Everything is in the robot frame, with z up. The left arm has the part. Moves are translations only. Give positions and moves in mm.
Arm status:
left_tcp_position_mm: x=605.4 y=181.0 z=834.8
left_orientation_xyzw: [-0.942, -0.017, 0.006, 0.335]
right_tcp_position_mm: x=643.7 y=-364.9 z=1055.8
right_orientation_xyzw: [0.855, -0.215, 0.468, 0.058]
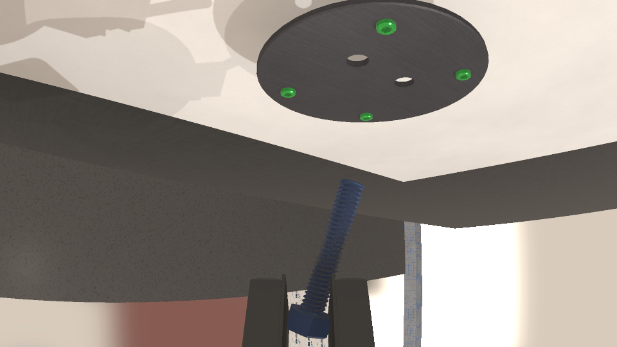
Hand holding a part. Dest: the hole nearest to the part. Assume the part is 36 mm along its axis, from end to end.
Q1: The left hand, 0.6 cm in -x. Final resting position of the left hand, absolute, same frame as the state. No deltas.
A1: x=599.4 y=181.0 z=834.8
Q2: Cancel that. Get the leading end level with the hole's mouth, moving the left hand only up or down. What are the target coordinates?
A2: x=605.4 y=181.0 z=800.4
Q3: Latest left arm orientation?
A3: [-0.942, -0.017, 0.006, 0.335]
